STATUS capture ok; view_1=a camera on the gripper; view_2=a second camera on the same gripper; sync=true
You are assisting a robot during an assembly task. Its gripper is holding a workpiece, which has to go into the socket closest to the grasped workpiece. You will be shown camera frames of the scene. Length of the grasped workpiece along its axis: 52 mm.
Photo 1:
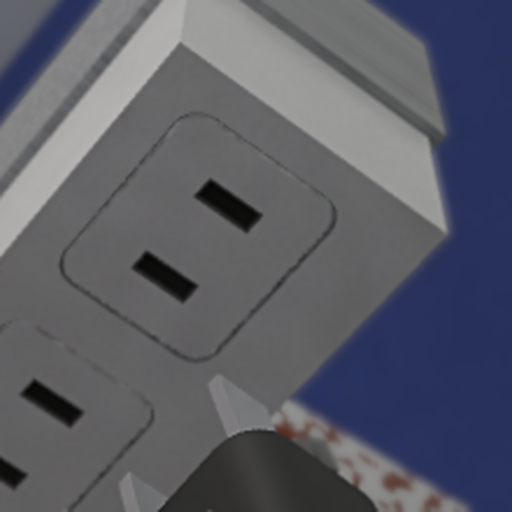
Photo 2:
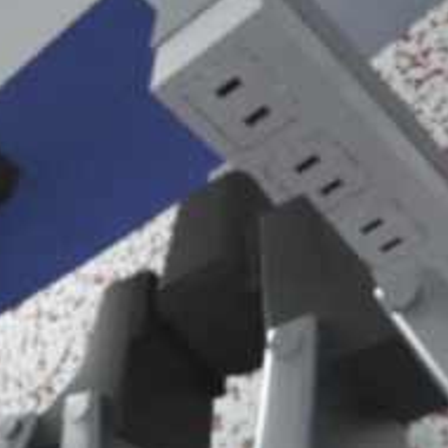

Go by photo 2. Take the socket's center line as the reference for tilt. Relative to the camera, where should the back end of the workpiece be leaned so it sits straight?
Away from the camera

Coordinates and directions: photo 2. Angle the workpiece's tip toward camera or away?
toward

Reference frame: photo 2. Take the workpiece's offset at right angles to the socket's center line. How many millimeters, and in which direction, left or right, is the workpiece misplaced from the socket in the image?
1.7 mm, left

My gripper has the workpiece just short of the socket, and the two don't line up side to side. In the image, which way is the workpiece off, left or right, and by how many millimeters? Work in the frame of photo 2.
Left, 1.7 mm

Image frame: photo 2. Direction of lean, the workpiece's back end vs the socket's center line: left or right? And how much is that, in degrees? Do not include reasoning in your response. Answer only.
1 deg left

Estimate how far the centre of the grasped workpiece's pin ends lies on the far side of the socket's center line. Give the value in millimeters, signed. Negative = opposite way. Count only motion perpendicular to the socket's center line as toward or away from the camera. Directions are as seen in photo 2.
-2.1

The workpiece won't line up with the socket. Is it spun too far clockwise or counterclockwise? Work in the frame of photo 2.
It's spun 5° too far clockwise.

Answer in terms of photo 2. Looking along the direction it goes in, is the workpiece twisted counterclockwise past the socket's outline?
No.

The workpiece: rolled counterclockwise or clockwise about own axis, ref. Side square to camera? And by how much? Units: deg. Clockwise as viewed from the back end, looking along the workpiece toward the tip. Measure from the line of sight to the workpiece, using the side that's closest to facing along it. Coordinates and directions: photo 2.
36 deg counterclockwise

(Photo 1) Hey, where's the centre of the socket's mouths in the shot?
[196, 241]

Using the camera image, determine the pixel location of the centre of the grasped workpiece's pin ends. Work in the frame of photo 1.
[191, 443]

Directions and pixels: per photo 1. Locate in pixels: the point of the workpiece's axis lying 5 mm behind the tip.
[202, 474]

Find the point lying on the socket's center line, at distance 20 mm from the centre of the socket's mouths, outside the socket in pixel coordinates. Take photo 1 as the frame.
[186, 339]

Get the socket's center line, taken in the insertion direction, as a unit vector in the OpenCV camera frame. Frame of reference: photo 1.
[0.05, -0.34, 0.94]

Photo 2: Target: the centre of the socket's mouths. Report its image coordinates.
[243, 102]

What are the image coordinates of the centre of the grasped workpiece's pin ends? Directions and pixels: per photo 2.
[238, 188]

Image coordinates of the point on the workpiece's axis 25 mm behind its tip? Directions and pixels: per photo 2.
[236, 243]

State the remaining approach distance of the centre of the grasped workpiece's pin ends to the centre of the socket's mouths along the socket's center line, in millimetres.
39.7 mm

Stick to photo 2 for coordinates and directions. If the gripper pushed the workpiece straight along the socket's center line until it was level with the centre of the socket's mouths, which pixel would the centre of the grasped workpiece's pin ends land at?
[236, 96]

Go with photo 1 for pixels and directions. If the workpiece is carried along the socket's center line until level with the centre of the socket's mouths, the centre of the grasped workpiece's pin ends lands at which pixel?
[209, 226]

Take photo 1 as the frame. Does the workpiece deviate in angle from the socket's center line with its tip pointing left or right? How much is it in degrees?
14 deg left

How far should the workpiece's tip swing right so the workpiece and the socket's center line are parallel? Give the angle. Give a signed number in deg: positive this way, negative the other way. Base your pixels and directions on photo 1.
14
